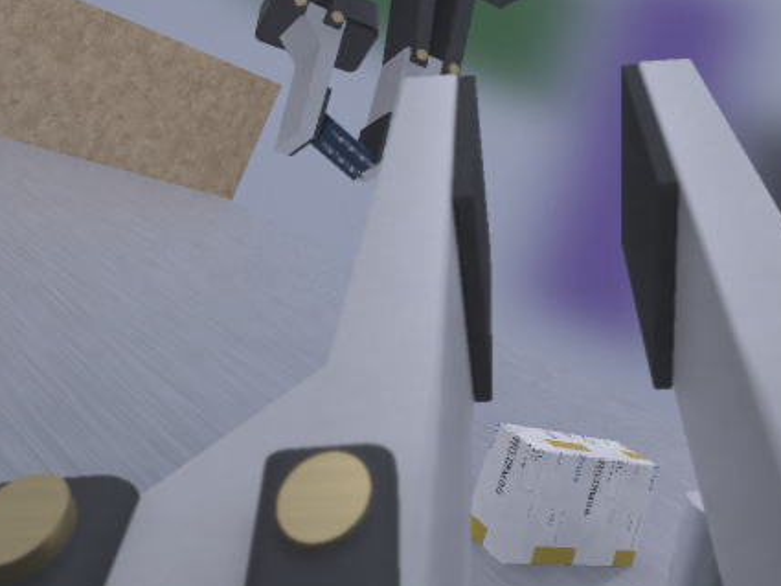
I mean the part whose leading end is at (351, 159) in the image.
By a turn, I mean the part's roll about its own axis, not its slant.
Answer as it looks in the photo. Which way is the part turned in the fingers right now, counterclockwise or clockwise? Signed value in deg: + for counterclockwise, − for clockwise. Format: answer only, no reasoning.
-19

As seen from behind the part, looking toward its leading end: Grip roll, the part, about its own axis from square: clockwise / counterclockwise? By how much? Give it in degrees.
counterclockwise, 19°
